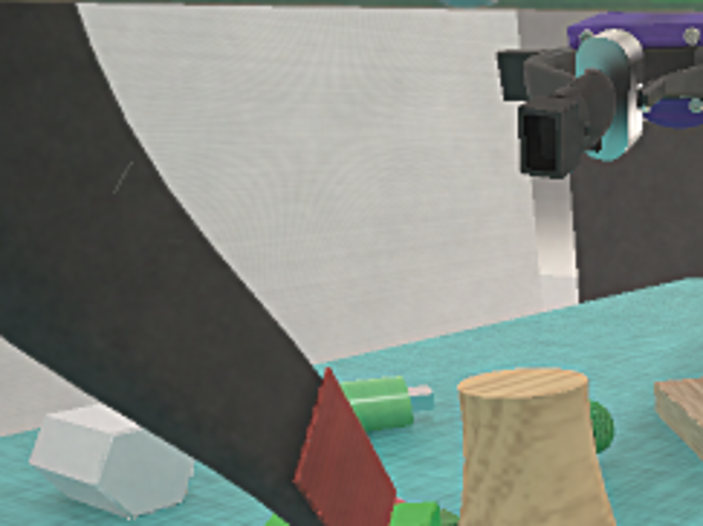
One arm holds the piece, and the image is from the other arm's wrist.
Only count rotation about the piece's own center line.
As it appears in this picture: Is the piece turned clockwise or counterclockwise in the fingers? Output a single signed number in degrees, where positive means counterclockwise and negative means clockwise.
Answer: -7
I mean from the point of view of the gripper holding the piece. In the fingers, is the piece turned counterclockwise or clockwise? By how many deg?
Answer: Counterclockwise, 7°
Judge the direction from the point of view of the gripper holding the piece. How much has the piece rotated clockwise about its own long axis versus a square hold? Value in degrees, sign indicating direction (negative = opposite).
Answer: -7
